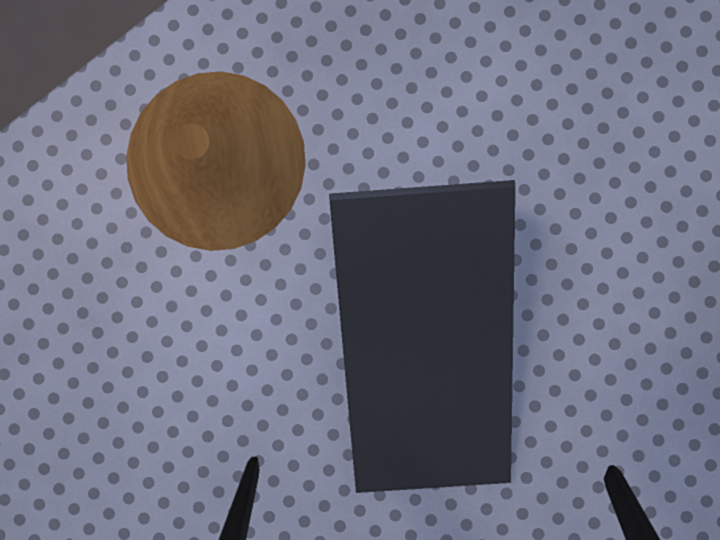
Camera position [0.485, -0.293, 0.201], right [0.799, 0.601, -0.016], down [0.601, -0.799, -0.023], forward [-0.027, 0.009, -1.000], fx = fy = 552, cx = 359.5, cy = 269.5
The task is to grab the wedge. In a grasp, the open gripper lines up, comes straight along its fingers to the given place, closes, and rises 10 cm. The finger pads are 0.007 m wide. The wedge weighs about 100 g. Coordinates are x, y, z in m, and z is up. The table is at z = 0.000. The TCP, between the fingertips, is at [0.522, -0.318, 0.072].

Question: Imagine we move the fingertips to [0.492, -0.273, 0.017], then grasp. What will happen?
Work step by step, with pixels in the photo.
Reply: Open fingertips: [304, 246] and [544, 250]
Their height above the table: 0.017 m
Way in: clear.
The fingers overlap it by 0.017 m from their tips.
Width at the pads: 0.055 m
Once gripped, the pads press on it about 5° from head-on.
Weight: about 100 g
Center of mass: [422, 305]
The pads can hold that.
Answer: It's held firmly, and lifts cleanly.

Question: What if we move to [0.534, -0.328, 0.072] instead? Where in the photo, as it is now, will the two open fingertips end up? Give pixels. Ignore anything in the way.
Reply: [277, 529] and [625, 538]

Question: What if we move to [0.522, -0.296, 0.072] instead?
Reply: [316, 386] and [663, 394]

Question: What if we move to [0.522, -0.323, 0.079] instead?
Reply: [239, 491] and [606, 500]
